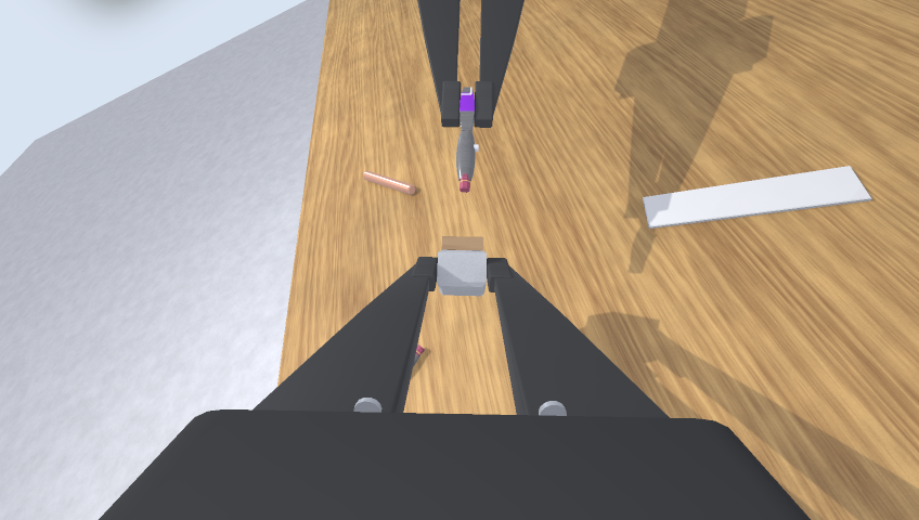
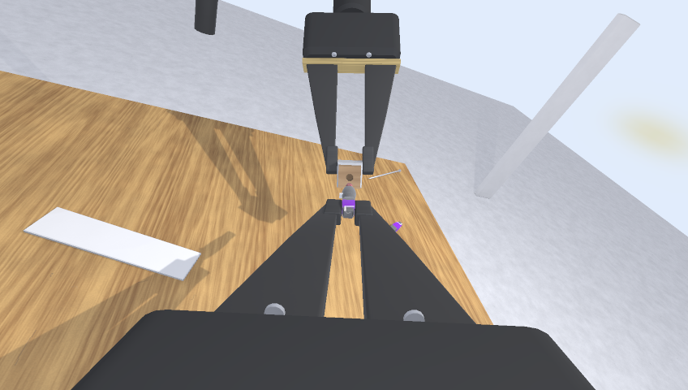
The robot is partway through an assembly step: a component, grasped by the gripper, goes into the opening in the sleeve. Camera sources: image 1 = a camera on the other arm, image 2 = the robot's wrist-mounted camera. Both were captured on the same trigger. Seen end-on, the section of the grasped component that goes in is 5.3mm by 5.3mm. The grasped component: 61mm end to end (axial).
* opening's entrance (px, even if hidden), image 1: [463, 243]
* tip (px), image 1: [464, 190]
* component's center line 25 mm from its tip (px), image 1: [466, 147]
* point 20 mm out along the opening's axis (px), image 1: [464, 206]
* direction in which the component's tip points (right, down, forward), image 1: [-0.03, 0.96, -0.28]
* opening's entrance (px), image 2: [349, 177]
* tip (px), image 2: [349, 186]
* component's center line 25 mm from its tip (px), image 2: [348, 196]
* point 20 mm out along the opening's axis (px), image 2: [349, 183]
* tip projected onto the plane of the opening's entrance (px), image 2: [349, 177]
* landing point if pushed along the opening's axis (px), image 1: [463, 243]
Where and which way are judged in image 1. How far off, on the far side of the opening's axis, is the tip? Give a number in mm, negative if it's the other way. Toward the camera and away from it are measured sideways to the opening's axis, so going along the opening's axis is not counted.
0
